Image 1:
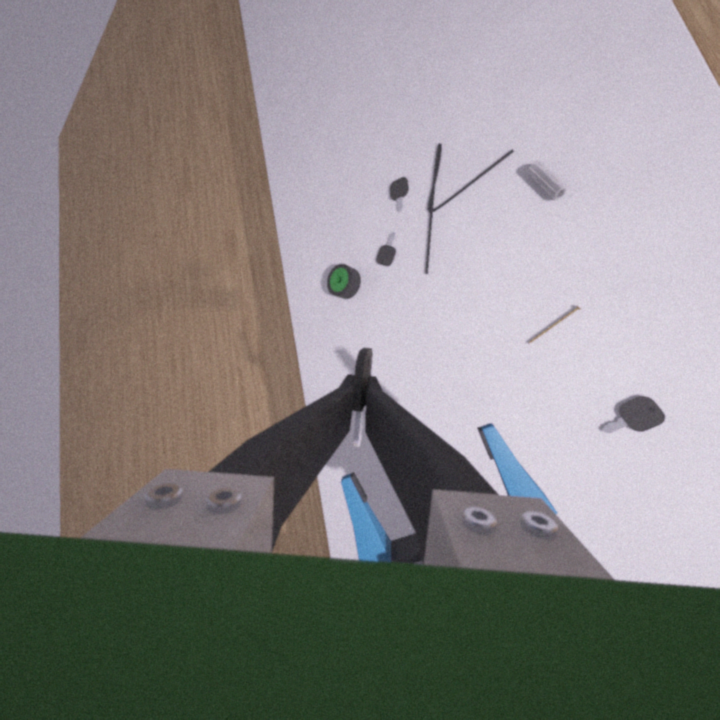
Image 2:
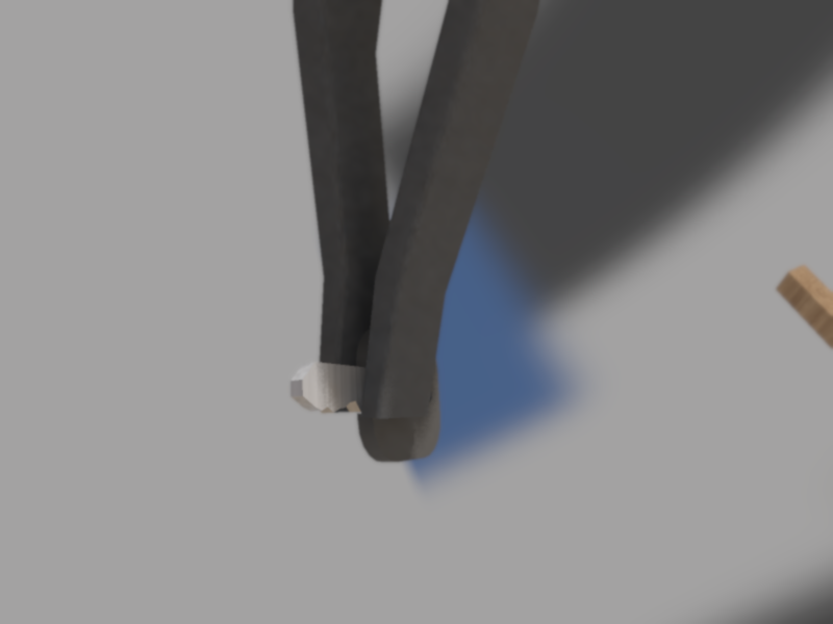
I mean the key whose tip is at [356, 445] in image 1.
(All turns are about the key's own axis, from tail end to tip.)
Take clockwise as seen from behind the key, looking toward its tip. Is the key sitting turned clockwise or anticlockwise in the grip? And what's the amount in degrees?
clockwise, 9°
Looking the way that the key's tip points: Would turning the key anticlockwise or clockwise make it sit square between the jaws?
anticlockwise
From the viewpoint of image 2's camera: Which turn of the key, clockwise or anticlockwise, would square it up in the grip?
clockwise
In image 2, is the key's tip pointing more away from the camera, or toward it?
toward
